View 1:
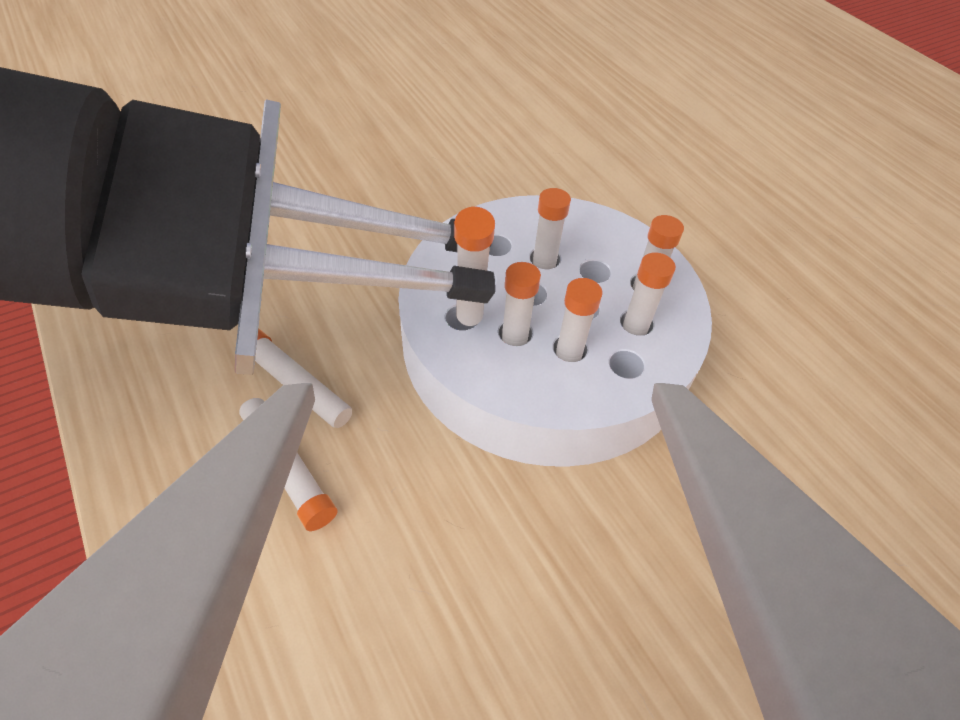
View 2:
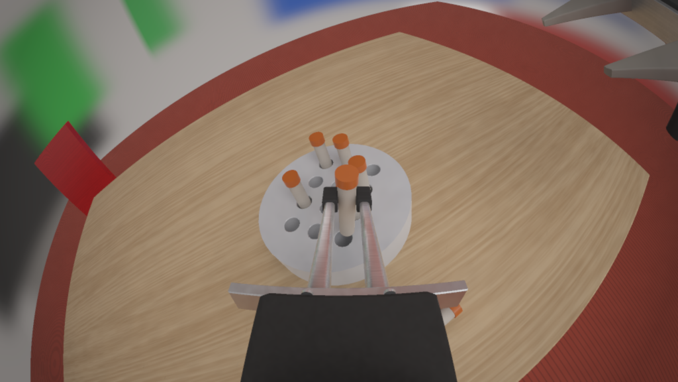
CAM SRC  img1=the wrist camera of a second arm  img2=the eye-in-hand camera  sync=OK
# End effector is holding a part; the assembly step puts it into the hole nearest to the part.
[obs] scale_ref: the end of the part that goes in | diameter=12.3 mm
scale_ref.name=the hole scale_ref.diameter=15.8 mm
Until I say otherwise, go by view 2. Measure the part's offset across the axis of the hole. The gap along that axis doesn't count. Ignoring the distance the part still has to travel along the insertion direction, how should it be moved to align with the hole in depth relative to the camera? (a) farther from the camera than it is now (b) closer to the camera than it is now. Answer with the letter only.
b
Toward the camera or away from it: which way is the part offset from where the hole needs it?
Away
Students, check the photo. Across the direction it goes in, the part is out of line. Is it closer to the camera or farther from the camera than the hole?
Farther
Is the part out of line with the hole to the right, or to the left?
right
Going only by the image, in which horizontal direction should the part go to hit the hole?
Leftward
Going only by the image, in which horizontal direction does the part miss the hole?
Rightward
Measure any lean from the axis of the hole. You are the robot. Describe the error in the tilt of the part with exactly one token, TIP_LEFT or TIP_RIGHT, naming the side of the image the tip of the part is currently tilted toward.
TIP_LEFT
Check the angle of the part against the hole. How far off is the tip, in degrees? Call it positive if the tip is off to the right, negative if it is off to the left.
-10.9°
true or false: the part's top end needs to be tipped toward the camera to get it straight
false
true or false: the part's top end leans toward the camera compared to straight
true
